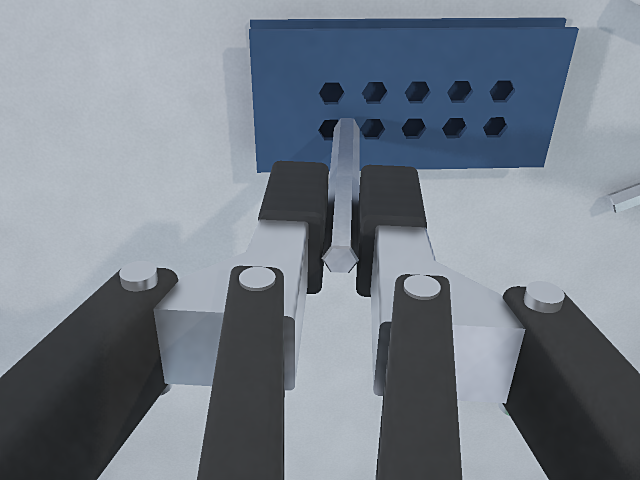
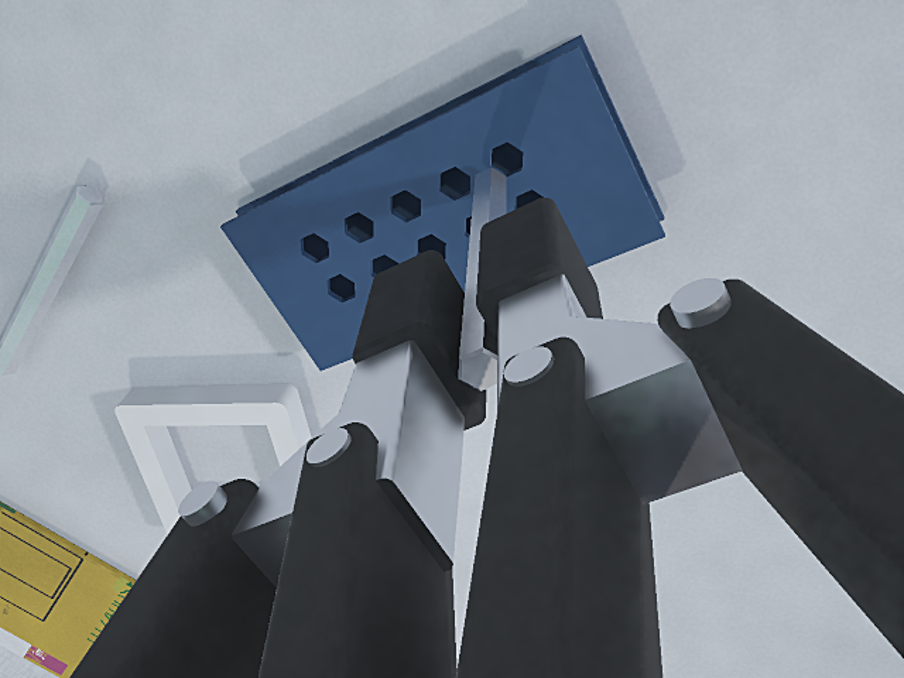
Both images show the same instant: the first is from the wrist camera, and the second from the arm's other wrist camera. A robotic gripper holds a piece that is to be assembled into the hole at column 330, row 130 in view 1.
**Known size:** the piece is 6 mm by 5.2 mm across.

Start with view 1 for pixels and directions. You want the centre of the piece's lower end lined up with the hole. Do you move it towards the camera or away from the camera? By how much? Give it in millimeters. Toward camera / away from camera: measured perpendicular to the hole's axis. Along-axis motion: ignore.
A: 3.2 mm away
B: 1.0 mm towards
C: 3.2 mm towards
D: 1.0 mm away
D
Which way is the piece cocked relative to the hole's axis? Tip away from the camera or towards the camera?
away
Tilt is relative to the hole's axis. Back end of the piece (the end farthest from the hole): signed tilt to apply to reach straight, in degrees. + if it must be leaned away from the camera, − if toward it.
4.8°
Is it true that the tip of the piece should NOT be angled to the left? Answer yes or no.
no
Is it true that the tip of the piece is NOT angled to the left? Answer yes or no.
yes
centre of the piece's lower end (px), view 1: [346, 127]
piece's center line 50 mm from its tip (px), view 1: [341, 242]
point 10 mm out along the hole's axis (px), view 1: [334, 149]
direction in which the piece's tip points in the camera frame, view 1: [0.06, -0.53, 0.84]
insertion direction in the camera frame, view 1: [-0.06, -0.59, 0.81]
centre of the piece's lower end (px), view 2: [490, 183]
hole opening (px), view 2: [506, 159]
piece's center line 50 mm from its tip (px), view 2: [482, 345]
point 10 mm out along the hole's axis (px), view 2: [498, 182]
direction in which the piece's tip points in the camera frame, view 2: [0.06, -0.53, 0.84]
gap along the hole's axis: 2.6 mm
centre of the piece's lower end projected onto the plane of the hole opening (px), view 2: [492, 177]
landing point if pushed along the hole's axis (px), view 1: [345, 123]
